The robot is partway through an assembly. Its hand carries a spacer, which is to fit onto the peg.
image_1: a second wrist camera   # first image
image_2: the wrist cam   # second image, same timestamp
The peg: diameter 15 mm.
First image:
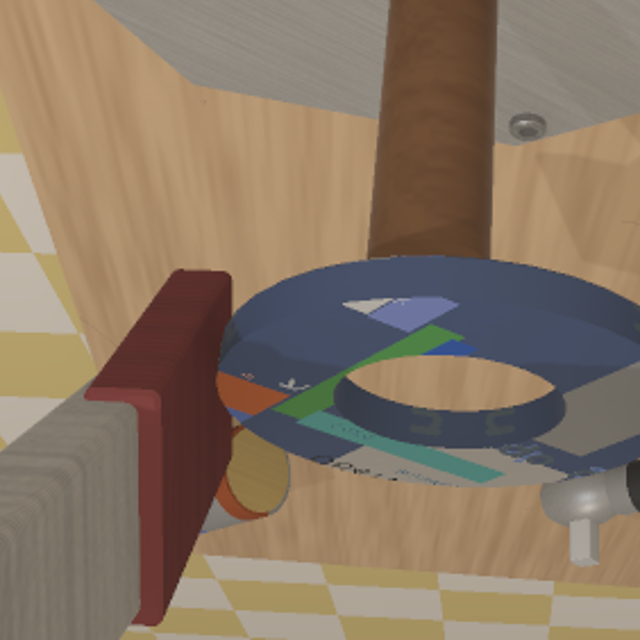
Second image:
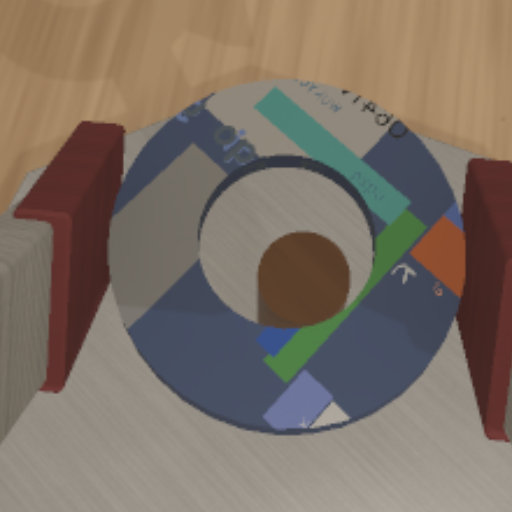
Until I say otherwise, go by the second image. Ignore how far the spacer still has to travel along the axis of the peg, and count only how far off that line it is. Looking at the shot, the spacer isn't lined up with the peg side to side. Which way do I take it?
Right
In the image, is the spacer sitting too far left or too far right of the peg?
Left
